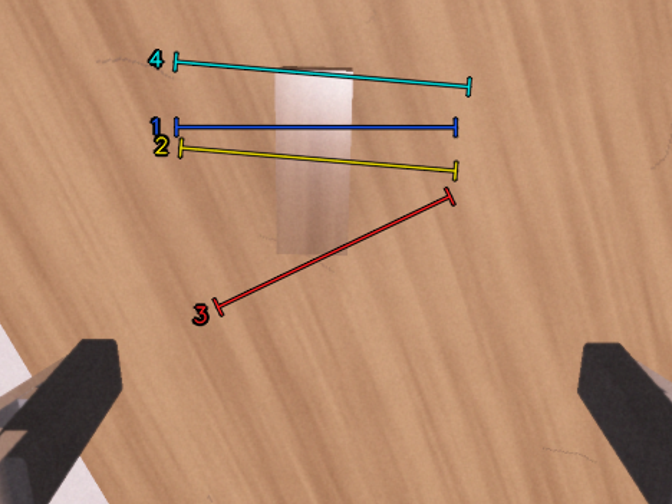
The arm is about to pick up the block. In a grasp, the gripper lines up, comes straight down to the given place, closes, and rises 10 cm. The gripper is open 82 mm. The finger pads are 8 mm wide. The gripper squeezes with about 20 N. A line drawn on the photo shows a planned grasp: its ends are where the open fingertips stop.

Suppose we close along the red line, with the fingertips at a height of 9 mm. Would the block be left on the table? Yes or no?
Yes
